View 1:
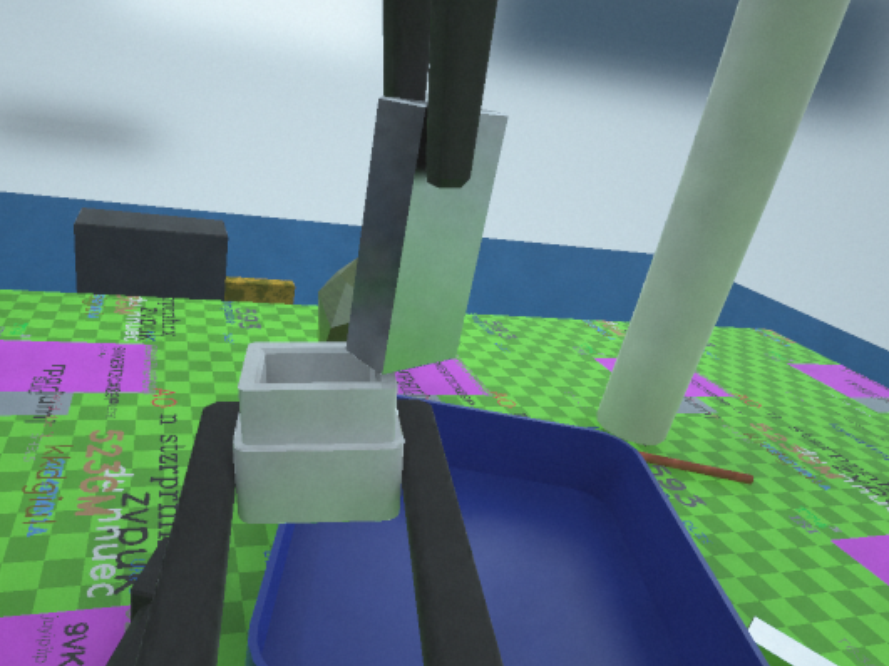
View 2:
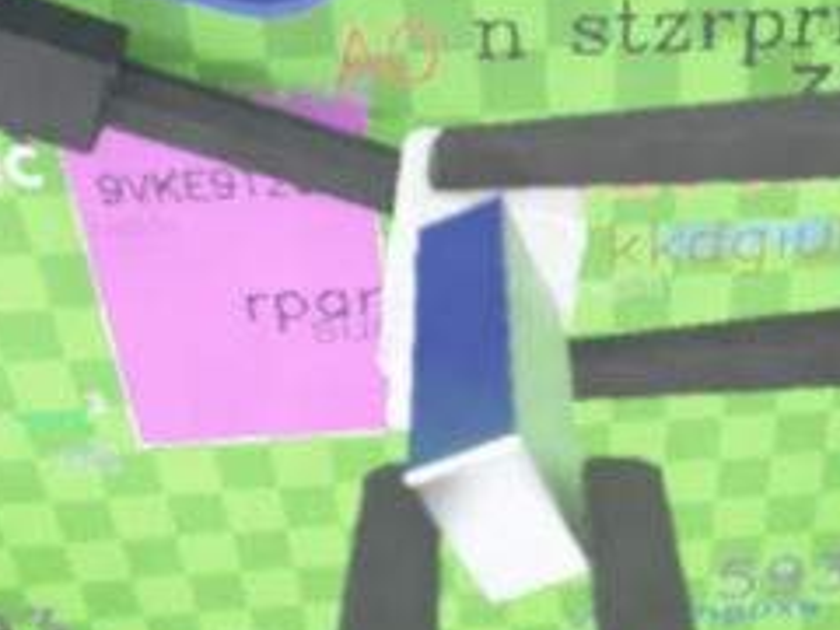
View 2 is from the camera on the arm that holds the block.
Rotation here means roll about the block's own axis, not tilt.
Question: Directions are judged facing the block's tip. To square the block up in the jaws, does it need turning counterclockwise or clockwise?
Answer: counterclockwise
